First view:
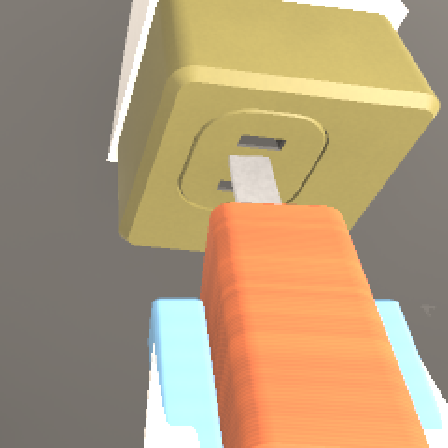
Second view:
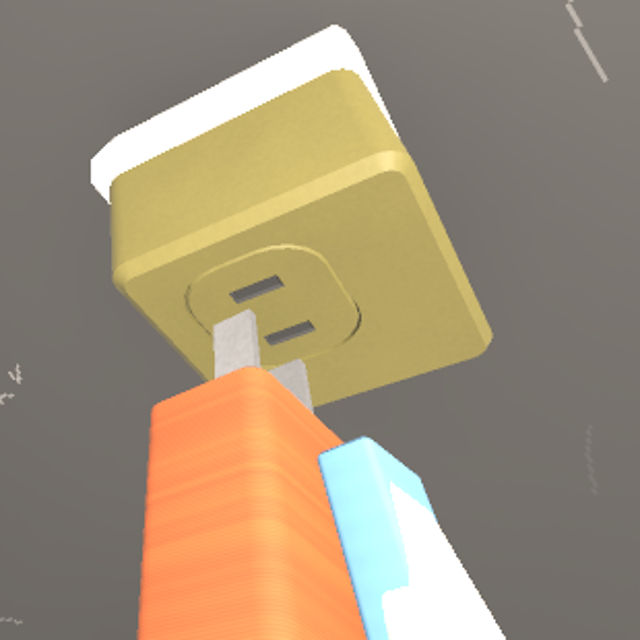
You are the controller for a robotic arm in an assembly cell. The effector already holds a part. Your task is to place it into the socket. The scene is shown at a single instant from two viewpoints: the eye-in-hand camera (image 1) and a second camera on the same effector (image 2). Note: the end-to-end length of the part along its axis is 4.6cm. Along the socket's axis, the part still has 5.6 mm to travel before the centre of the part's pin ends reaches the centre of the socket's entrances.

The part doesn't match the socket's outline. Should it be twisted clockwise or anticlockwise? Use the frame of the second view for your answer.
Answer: clockwise
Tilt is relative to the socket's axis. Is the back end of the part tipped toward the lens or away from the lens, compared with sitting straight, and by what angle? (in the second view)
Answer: Toward the lens, 6°
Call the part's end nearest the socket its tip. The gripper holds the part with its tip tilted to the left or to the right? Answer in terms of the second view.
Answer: The tip is tilted to the right.
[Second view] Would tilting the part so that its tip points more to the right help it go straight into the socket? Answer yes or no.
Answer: no
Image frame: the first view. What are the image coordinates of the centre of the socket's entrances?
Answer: [249, 166]
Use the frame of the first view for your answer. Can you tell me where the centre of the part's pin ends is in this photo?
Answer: [243, 185]
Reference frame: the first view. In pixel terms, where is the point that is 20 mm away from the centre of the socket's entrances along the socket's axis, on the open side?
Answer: [276, 276]
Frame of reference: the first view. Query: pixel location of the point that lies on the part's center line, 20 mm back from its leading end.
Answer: [266, 296]
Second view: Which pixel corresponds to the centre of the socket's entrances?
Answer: [273, 312]
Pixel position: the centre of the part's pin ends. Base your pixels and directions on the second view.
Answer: [259, 342]
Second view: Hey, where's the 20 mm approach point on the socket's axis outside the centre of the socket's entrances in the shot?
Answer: [306, 434]
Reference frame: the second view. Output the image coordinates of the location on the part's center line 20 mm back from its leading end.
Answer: [272, 470]
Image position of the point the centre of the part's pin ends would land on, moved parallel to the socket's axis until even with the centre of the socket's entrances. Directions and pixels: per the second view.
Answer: [252, 312]
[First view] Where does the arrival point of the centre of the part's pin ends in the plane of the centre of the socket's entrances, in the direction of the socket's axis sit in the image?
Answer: [237, 158]
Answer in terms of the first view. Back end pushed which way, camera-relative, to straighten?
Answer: Away from the camera.
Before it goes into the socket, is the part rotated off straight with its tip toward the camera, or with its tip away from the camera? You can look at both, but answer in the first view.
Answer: It's rotated with its tip away from the camera.
